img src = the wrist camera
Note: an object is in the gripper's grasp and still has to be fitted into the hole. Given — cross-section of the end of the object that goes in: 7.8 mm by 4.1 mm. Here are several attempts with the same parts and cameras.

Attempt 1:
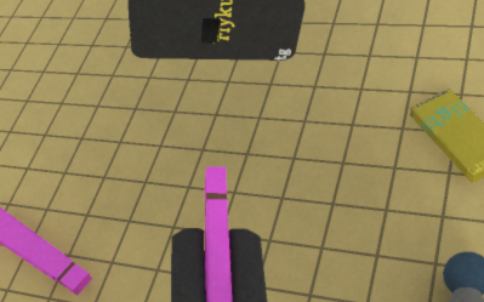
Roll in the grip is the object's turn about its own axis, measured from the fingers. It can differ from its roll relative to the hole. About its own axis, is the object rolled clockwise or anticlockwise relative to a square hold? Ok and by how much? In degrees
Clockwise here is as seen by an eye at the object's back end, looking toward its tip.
0 degrees
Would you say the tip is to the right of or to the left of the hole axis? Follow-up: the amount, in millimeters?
0.0 mm
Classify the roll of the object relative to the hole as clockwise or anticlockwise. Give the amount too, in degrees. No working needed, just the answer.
0 degrees
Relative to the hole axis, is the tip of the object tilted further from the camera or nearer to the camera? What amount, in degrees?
0 degrees
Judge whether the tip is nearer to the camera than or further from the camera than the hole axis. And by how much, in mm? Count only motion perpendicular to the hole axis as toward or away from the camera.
0.0 mm
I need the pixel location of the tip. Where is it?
[214, 176]

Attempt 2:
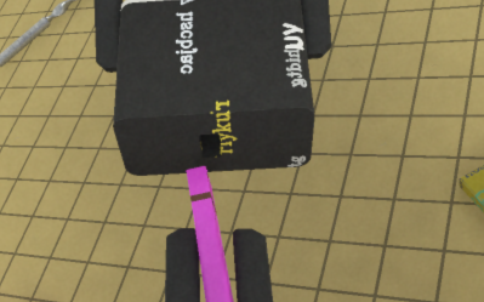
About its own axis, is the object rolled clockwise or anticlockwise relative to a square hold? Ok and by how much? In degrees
Anticlockwise, 12 degrees
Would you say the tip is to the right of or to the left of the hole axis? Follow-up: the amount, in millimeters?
Left, 2.6 mm
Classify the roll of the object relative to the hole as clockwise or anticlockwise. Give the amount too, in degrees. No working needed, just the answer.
Anticlockwise, 6 degrees
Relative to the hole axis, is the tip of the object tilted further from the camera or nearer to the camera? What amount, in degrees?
Further, 1 degree
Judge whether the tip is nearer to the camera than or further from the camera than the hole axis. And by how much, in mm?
Further, 1.6 mm
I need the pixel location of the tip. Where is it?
[199, 177]

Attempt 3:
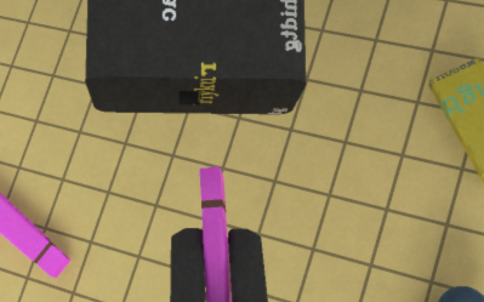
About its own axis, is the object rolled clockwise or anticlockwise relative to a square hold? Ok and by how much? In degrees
Anticlockwise, 10 degrees
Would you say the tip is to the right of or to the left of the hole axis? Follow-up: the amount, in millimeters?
Right, 4.4 mm
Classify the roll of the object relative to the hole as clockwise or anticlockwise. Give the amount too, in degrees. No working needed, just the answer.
Anticlockwise, 10 degrees
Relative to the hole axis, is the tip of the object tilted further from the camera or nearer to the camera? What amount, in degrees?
0 degrees
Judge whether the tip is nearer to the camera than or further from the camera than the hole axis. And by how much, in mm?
Further, 6.4 mm
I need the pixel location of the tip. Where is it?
[211, 171]

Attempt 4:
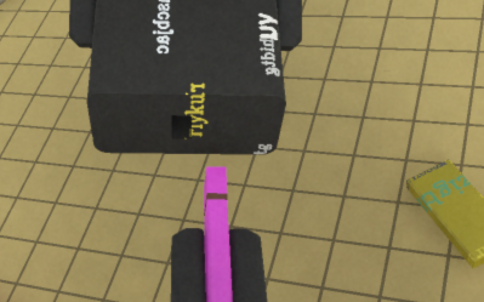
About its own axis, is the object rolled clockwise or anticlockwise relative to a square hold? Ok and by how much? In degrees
Clockwise, 2 degrees
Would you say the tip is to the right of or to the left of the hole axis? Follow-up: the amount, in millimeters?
Right, 6.9 mm
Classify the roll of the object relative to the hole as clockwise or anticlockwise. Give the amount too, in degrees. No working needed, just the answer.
Clockwise, 2 degrees
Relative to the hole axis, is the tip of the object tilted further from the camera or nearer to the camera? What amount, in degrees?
0 degrees
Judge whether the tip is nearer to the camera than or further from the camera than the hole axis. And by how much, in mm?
Further, 2.1 mm
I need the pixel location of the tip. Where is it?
[214, 176]

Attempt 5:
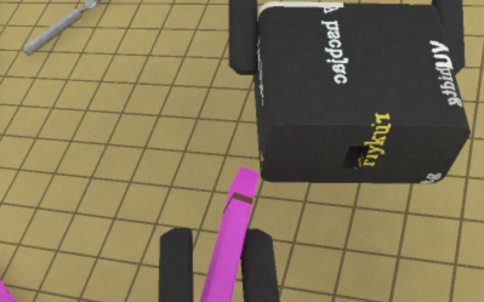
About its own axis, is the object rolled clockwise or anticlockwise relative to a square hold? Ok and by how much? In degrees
Clockwise, 12 degrees
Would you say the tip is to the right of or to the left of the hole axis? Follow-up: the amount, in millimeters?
Left, 23.7 mm
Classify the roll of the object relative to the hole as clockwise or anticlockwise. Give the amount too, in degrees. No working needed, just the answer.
Clockwise, 12 degrees
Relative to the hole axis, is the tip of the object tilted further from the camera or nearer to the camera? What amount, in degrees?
Further, 3 degrees
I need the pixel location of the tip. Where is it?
[244, 178]

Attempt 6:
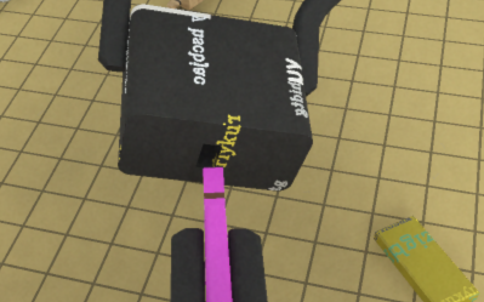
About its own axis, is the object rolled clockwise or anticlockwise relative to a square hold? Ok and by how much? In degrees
Anticlockwise, 3 degrees
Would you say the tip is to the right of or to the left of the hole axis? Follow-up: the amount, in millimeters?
Right, 0.7 mm
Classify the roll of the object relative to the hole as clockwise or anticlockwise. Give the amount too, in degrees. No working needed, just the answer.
Anticlockwise, 13 degrees
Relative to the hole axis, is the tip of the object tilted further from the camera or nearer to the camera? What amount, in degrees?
0 degrees
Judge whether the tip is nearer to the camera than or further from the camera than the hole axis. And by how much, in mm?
Nearer, 3.5 mm
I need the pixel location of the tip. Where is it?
[213, 178]

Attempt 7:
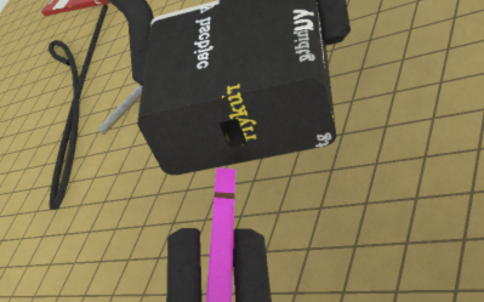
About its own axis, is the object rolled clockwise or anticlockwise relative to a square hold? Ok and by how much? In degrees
0 degrees
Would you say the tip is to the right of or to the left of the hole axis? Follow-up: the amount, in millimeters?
Left, 1.7 mm
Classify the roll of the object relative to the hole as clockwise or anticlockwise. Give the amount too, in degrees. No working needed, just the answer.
Clockwise, 20 degrees
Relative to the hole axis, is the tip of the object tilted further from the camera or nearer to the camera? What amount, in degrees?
Nearer, 2 degrees
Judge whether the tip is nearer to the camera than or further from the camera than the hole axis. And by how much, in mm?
Further, 1.6 mm
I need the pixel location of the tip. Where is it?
[224, 179]

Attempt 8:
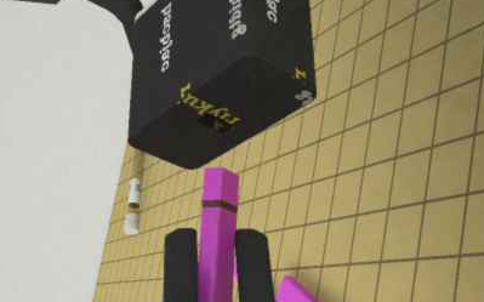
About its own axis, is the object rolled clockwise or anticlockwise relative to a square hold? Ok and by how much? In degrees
Anticlockwise, 31 degrees
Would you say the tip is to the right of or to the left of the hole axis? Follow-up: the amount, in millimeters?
Right, 1.3 mm
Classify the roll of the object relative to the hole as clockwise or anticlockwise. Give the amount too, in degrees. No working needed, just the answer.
Clockwise, 22 degrees
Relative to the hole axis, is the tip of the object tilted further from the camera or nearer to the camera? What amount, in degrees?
Nearer, 16 degrees
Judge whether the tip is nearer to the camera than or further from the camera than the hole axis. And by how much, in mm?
Nearer, 1.5 mm
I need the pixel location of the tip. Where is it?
[222, 171]
